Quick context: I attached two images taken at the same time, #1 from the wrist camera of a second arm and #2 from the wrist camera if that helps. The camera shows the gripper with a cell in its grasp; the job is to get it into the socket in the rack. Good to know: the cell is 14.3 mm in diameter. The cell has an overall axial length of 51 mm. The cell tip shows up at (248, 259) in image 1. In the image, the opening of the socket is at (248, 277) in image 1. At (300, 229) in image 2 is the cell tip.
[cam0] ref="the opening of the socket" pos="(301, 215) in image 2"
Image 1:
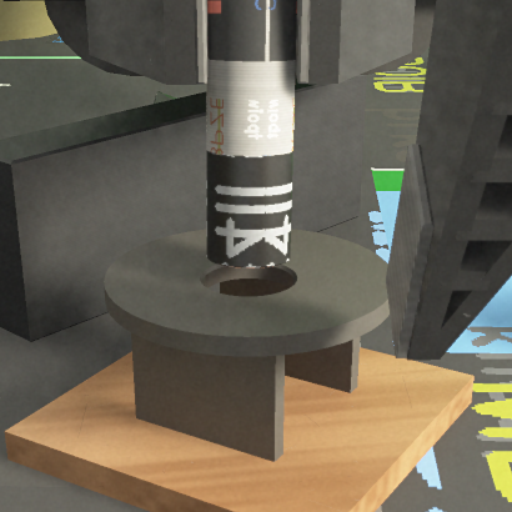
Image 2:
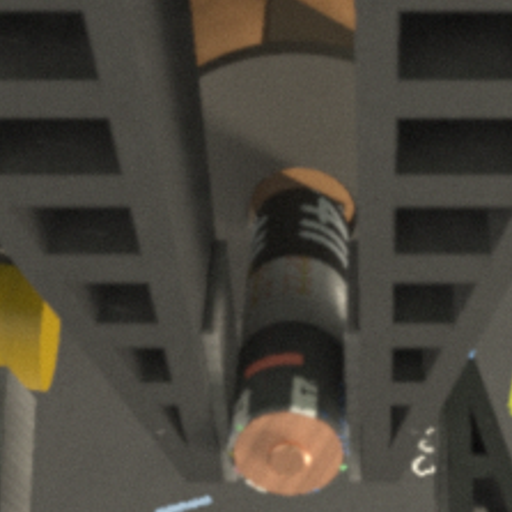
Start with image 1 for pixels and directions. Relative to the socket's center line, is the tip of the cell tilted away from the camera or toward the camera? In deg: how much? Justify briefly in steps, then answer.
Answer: Tip at (248, 259)
30 mm back along its center line: (251, 77)
If it were straight, that would be at (248, 81)
The difference has a component of 5.4 px away from the camera
At about 1.34 px/mm, that's 5.4 / 1.34 = 4.0 mm
Its back end leans asin(4.0 / 30) = 8° that way, so its tip points toward the camera
=> 8° toward
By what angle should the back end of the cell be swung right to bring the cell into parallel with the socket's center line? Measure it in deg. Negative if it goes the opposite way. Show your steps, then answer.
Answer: Tip at (248, 259)
30 mm back along its center line: (251, 77)
If it were straight, that would be at (248, 81)
The difference has a component of 2.6 px right
At about 6.25 px/mm, that's 2.6 / 6.25 = 0.4 mm
Its back end leans asin(0.4 / 30) = 1° that way, so its tip points left
=> -1
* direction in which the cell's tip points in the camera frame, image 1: [-0.01, 0.94, 0.35]
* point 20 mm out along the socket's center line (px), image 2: (296, 306)
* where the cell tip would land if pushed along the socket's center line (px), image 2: (301, 215)
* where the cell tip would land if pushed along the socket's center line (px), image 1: (248, 277)
